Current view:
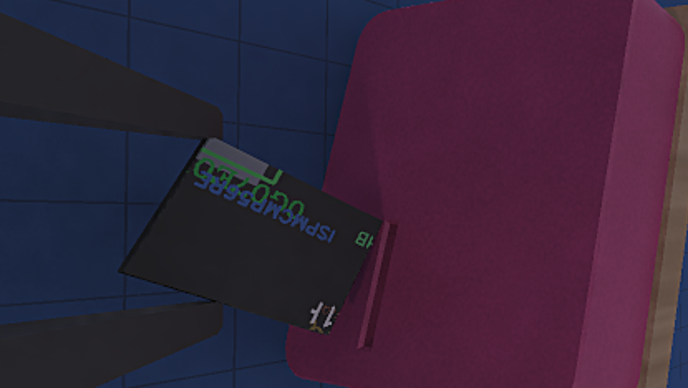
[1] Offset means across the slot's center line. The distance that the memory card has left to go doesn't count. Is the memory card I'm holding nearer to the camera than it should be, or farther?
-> It's farther than it should be.

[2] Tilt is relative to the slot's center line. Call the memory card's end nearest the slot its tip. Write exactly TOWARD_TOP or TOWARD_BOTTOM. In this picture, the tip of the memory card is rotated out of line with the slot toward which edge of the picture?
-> TOWARD_BOTTOM

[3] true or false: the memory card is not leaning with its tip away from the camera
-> true

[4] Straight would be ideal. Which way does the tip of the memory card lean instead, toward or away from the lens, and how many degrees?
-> Toward the lens, 1.6°

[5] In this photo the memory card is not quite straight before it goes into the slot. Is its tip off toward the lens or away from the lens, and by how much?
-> Toward the lens, 1.6°

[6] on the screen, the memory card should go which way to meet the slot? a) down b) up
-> a

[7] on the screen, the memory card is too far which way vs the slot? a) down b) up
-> b

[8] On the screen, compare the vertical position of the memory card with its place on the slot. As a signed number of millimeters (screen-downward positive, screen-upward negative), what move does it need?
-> +1.0 mm
